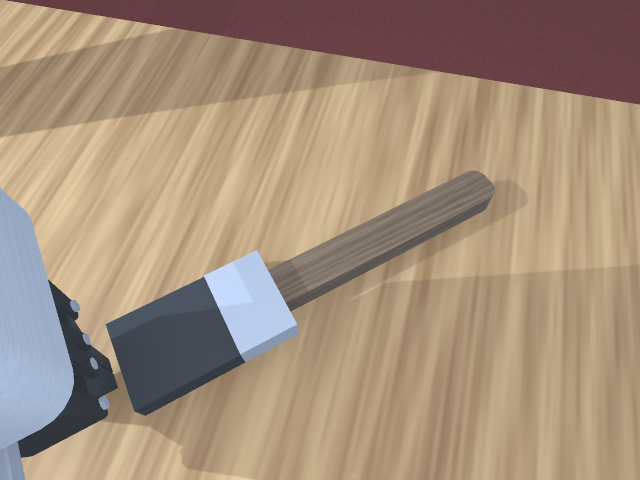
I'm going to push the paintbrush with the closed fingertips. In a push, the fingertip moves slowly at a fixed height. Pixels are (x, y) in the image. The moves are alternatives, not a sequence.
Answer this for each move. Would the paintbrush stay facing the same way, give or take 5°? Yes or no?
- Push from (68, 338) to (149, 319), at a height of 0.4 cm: Yes
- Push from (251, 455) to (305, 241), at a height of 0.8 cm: Yes
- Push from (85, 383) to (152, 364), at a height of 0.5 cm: Yes
